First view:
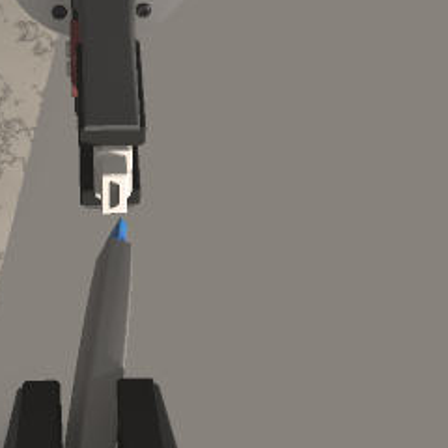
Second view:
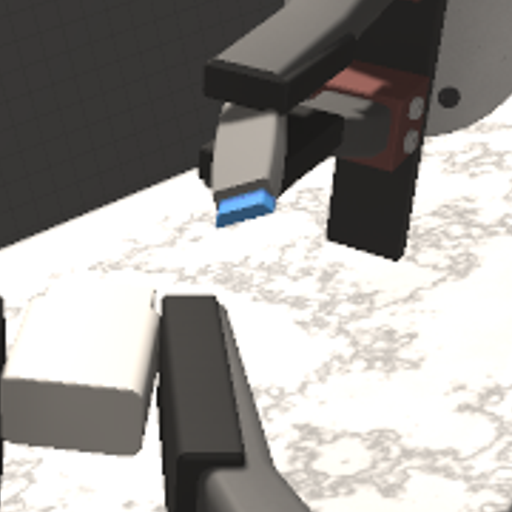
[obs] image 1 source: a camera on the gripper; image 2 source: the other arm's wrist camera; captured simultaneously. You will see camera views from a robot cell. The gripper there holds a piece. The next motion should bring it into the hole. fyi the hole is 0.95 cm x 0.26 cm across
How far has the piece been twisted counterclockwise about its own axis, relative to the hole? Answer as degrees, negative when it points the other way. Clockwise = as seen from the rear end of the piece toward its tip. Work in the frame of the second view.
-21
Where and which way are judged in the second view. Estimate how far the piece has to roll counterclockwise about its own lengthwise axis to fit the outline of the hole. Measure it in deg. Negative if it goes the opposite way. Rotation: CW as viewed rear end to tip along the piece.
21
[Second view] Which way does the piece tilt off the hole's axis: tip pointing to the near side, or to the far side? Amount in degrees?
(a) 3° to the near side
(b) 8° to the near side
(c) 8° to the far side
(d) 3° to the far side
b
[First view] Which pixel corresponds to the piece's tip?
(117, 231)
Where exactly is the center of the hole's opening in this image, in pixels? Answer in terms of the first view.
(114, 195)
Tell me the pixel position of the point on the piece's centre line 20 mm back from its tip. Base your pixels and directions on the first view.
(107, 305)
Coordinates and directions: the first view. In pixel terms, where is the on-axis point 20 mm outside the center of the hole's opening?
(117, 254)
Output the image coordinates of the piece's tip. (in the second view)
(242, 214)
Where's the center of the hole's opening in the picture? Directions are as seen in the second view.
(103, 302)
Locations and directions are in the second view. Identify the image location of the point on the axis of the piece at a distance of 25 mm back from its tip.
(248, 162)
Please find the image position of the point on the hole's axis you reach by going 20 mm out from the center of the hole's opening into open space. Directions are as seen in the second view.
(125, 227)
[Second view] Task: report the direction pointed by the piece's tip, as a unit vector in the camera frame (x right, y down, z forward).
[-0.16, 0.41, -0.90]
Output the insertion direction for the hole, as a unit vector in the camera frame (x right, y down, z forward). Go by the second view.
[-0.17, 0.53, -0.83]
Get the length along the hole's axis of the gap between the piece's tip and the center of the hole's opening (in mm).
28
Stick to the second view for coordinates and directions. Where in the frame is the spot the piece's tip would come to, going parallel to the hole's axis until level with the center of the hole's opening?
(229, 320)
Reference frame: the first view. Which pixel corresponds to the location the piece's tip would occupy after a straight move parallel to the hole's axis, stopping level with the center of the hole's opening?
(111, 144)
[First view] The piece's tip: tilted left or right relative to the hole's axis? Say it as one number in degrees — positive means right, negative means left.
8
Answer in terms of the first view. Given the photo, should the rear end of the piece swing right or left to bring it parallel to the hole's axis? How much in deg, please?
8° right
